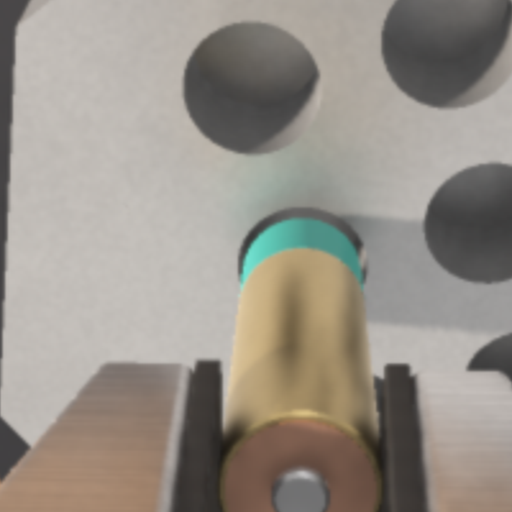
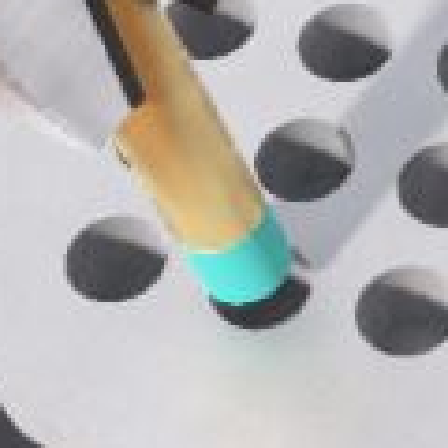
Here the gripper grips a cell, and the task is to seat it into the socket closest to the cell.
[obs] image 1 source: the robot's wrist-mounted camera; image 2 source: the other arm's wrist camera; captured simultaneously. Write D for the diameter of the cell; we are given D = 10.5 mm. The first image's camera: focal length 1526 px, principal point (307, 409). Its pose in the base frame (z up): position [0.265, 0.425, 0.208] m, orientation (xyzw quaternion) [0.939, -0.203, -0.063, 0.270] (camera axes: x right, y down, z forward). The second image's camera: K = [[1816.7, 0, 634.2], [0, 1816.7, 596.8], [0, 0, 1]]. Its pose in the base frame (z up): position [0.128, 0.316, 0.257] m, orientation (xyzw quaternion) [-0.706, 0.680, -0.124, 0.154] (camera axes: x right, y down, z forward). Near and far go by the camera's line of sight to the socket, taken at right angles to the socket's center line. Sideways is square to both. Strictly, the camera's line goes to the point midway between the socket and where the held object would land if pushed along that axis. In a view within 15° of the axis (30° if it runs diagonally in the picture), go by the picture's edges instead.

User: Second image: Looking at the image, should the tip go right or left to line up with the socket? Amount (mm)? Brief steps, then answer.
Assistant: Tip at (249, 267), socket at (260, 284)
Gap along the axis ≈ 3.0 mm
Pushed straight in, it lands at (255, 281)
Its miss has a component of 4.1 px left
Scale that way ≈ 8.96 px/mm
Offset = 4.1 / 8.96 = 0.5 mm
Answer: 0.5 mm right

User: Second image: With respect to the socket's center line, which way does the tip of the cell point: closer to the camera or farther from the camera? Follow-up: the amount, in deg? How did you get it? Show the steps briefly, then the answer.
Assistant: If it were straight, the cell would be seen about 36° from end-on
It's seen about 44° from end-on
Its rear end leans 44 - 36 = 8° farther from the camera, so its tip points closer to the camera
Answer: 8 degrees closer

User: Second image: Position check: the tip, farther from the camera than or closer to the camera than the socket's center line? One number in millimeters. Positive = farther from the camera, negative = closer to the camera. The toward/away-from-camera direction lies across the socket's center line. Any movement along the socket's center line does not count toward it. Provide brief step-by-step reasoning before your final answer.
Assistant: The second image: tip at (249, 267), socket at (260, 284)
The first image: tip at (302, 274), socket at (302, 266)
Let g be the gap along the axis, d the offset away from the second image's camera, and s the offset to the right in the second image
s ≈ -0.5 mm
In the second image it looks 2.2 mm out along the axis: 0.57 g + 0.82 d = 2.2
In the first image it looks 0.7 mm out along the axis: 0.45 g - 0.7 d + 0.55 s = 0.7
Solving: g = 3.0 mm, d = 0.6 mm
Answer: +0.6

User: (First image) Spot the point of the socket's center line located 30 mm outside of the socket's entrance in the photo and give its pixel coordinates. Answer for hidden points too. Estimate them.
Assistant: (297, 450)

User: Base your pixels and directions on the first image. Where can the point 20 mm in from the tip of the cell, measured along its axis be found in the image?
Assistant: (301, 354)

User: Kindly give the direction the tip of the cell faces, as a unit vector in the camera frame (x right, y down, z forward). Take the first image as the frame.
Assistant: [0.00, -0.39, 0.92]

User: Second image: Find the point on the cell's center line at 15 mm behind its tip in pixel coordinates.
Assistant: (197, 178)

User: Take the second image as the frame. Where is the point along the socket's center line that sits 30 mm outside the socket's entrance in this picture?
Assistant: (191, 116)

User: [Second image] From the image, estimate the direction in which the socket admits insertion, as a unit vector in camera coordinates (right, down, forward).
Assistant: [0.03, 0.39, 0.92]

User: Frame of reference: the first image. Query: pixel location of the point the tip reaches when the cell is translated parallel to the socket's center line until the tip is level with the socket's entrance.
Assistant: (302, 259)
